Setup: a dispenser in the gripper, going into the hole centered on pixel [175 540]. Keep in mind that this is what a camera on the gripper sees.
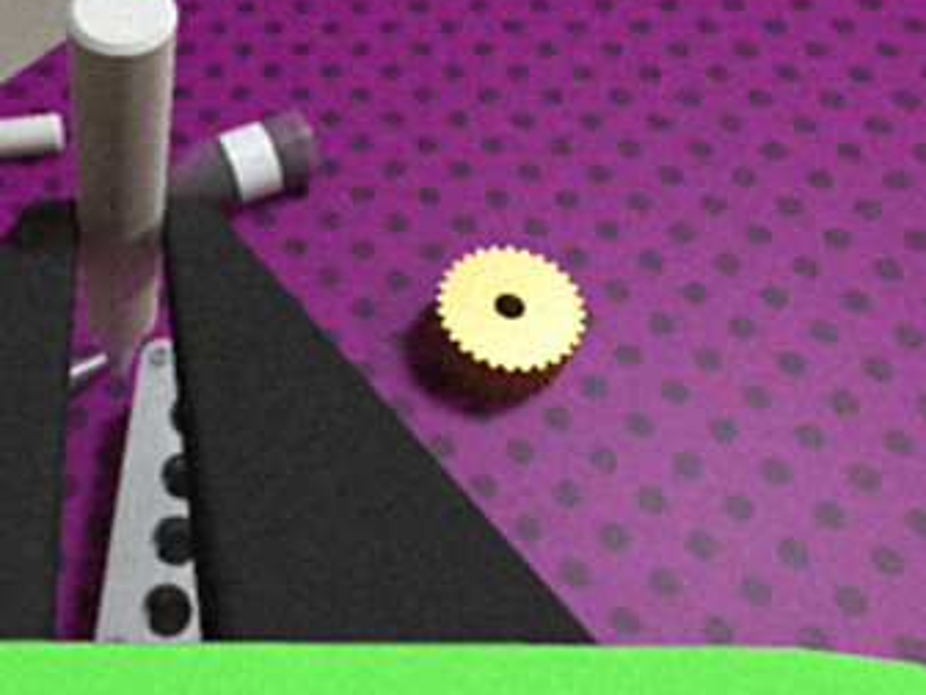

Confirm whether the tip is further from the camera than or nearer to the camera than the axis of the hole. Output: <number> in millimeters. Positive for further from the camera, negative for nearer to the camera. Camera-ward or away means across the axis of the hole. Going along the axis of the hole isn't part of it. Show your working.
Tip at (119, 373), hole at (175, 540)
Gap along the axis ≈ 73.0 mm
Pushed straight in, it lands at (155, 486)
Its miss has a component of 57.7 px further from the camera
Scale that way ≈ 3.9 px/mm
Offset = 57.7 / 3.9 = 14.8 mm
Answer: 14.8
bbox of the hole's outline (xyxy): [150, 515, 200, 566]
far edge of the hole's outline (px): (168, 516)
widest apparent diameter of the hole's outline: 51 px
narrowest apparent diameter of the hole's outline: 50 px
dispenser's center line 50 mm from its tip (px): (119, 243)
